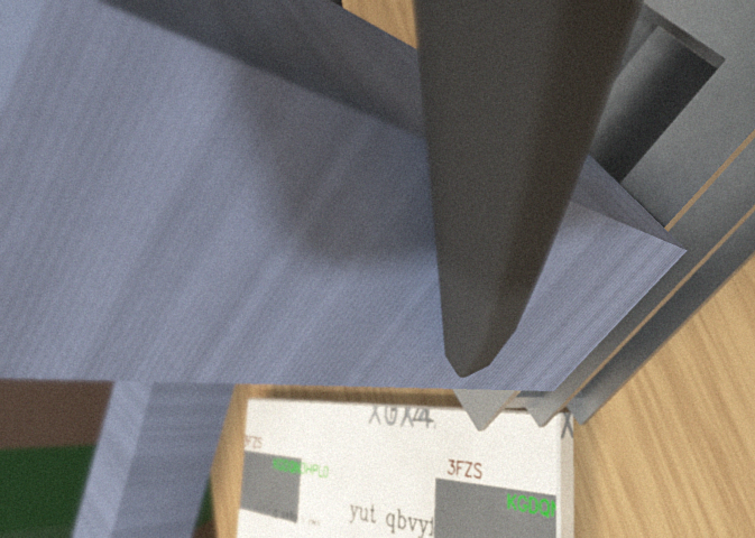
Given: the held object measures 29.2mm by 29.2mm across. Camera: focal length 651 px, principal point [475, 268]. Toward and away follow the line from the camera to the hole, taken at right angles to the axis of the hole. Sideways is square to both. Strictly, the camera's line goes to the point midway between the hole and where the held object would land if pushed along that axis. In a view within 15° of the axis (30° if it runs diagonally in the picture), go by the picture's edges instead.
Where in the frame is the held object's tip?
[560, 258]
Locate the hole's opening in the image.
[600, 90]
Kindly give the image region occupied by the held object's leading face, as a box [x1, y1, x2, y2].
[463, 133, 687, 391]
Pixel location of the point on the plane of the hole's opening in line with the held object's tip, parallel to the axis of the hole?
[578, 263]
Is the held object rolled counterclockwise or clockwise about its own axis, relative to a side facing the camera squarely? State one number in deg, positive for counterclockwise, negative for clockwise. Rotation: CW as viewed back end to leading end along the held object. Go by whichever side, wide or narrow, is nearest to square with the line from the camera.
-28
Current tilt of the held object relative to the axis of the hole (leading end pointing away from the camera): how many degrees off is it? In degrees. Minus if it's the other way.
0
